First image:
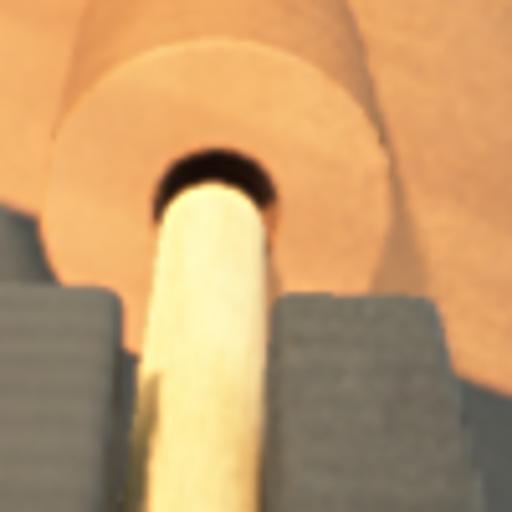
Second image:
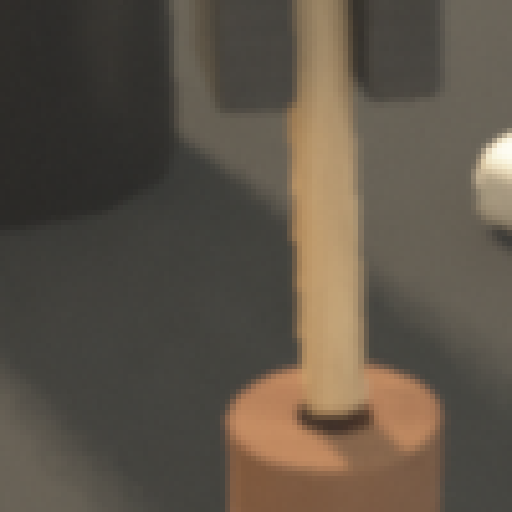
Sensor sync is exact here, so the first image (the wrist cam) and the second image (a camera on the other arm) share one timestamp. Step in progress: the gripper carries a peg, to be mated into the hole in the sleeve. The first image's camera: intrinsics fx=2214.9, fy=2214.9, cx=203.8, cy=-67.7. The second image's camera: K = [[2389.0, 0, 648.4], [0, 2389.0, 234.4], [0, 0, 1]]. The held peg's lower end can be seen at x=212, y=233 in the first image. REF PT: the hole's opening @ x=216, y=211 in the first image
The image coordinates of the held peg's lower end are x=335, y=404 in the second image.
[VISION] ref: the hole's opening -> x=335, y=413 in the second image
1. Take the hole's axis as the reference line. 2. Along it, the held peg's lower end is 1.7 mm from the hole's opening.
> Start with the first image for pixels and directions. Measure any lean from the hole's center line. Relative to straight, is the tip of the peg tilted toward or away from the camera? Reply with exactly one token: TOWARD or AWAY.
AWAY
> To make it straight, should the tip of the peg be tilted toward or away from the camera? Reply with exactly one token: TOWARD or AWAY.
TOWARD
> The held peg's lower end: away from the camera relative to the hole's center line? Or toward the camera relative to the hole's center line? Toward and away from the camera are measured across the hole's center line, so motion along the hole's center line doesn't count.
Away
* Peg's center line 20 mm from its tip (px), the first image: x=204, y=352
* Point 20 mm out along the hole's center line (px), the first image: x=214, y=348
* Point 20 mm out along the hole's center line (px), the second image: x=333, y=236
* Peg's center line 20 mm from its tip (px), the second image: x=326, y=220
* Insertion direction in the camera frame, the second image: [-0.05, 0.90, 0.44]
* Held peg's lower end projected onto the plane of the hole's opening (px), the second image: x=335, y=418
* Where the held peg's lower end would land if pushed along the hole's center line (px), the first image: x=212, y=223
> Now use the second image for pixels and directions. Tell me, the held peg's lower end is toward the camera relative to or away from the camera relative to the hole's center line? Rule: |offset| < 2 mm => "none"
none
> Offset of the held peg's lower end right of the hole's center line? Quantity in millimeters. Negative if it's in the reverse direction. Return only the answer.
0.0
